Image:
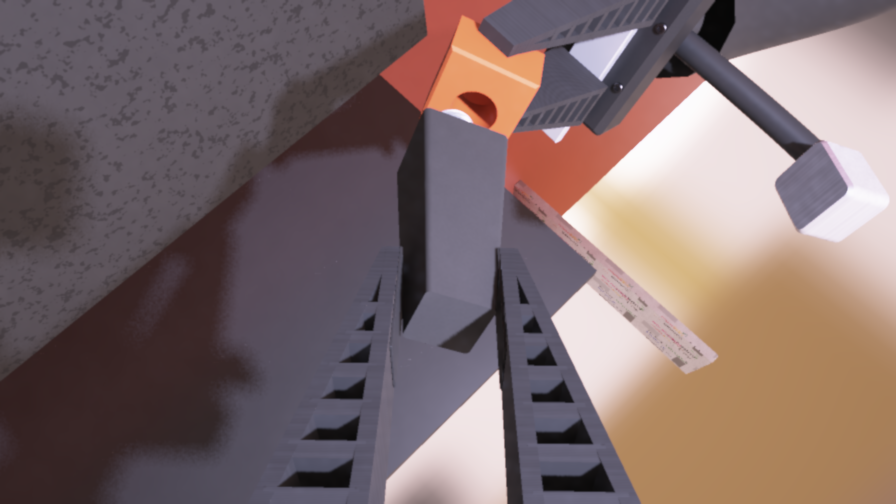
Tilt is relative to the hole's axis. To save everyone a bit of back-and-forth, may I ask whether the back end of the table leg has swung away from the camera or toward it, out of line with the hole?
Toward
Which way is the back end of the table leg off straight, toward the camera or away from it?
Toward the camera, by 7°.
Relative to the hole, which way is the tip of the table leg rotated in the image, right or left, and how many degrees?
Left, 8 degrees
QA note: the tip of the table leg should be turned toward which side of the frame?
Right
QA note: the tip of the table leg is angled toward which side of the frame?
Left
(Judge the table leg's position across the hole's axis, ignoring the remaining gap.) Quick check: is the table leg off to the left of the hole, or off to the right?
It's off to the left.
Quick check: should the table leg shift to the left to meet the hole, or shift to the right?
It should shift to the right.
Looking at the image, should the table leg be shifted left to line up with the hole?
No
